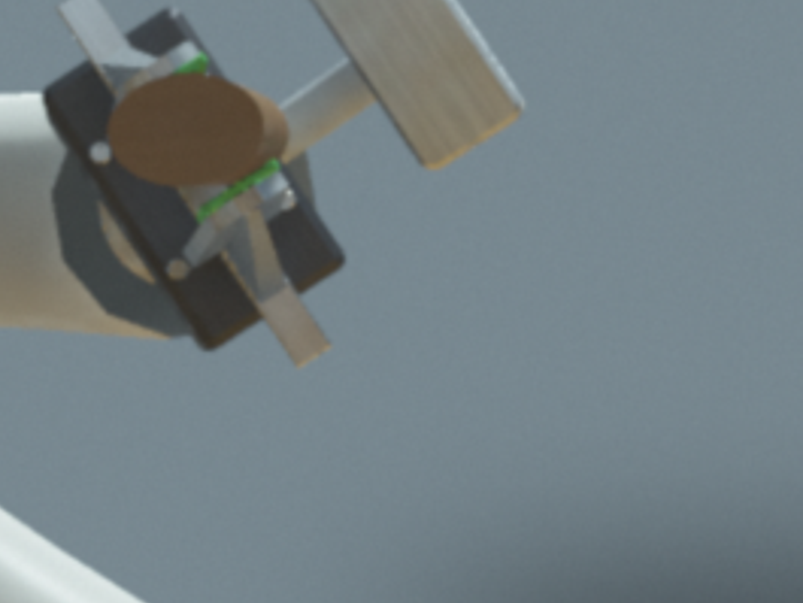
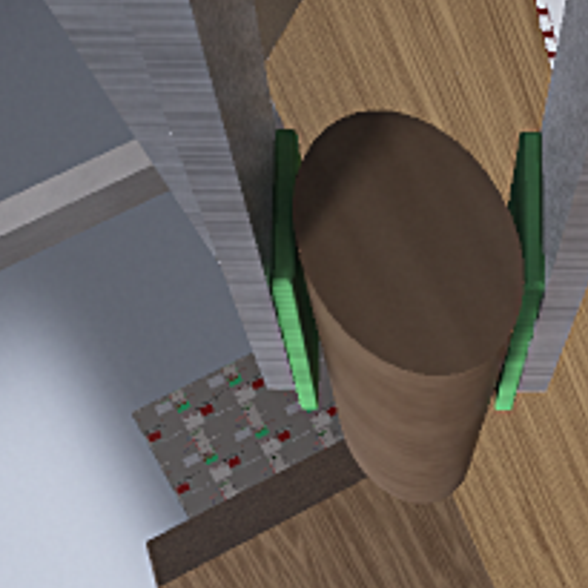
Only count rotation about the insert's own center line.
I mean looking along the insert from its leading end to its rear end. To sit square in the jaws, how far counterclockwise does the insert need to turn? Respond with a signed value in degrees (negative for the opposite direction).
30

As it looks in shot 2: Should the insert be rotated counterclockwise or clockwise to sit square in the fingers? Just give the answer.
Clockwise

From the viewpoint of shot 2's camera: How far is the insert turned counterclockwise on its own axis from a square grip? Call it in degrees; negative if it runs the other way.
30

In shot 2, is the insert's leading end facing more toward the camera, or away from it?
Away

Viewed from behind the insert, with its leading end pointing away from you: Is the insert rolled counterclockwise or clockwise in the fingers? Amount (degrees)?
Counterclockwise, 30°
